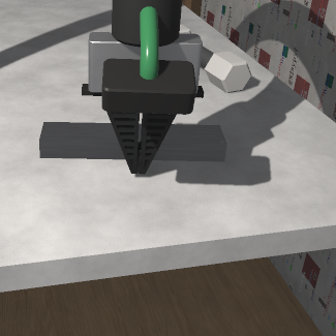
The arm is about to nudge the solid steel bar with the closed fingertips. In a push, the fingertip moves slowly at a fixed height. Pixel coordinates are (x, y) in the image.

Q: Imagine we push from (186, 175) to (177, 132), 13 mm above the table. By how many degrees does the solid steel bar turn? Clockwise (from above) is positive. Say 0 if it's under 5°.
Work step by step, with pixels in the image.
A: In the image, it goes mostly up.
The center of mass is at (131, 141).
The push's line passes right of the center of mass.
Pushing up, right of the center of mass, turns it counterclockwise.
Answer: -25
